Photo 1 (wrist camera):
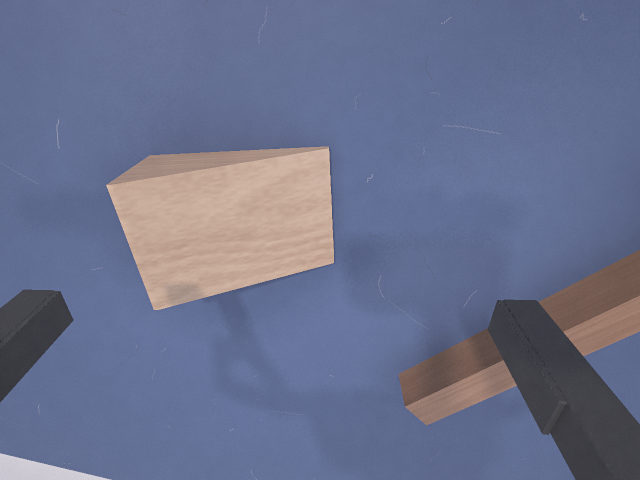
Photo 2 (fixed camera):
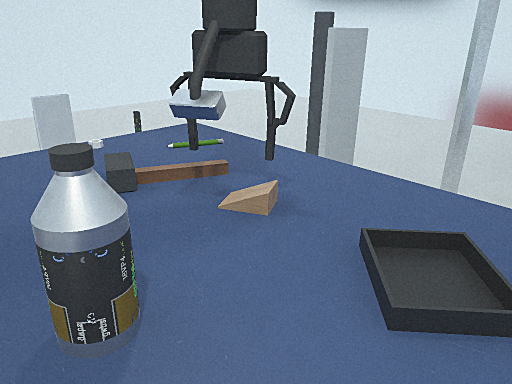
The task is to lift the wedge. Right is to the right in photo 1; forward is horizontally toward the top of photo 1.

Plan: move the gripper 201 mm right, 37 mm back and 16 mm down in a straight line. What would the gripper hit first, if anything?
Nothing
